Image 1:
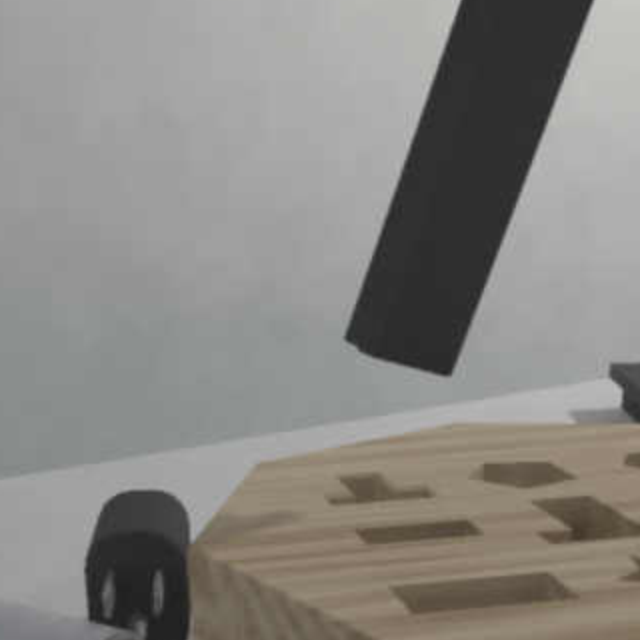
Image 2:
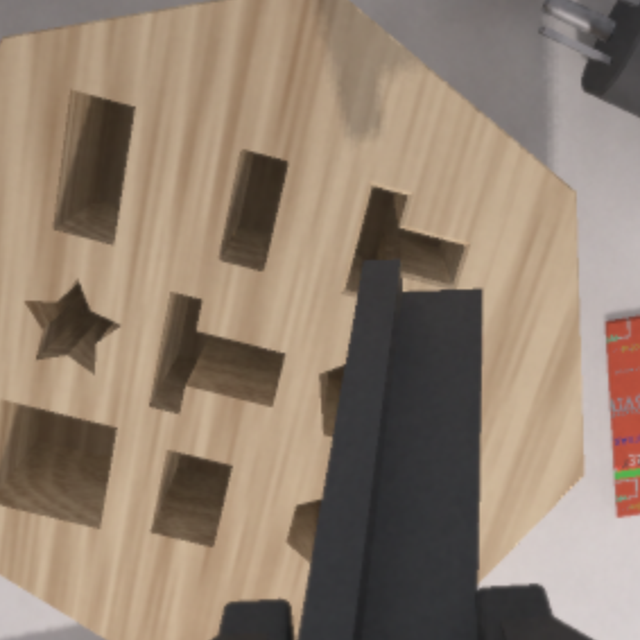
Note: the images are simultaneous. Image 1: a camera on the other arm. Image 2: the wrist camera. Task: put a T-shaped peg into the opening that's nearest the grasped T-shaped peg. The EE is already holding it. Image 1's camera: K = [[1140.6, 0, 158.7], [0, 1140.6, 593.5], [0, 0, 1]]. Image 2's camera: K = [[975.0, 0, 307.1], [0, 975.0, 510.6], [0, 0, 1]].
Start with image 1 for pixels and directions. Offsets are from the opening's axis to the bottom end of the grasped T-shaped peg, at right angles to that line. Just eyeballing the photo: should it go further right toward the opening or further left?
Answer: It should go further left.
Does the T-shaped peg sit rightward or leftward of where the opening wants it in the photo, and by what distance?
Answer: Rightward, 2.7 mm
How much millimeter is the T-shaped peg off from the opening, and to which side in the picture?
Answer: 2.7 mm to the right
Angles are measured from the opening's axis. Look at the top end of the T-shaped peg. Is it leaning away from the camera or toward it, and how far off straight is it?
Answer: Away from the camera, 5 degrees
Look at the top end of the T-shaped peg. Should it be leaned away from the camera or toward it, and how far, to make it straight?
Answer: Toward the camera, 5 degrees
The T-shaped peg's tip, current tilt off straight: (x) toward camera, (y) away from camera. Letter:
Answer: x
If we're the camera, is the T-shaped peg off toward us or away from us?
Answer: away from us
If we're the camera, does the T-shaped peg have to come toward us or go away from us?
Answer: toward us
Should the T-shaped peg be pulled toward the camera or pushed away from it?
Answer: pulled
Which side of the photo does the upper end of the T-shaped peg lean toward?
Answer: The right.
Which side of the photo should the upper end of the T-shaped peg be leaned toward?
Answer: The left.
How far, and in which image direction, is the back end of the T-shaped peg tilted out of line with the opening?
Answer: 19° to the right
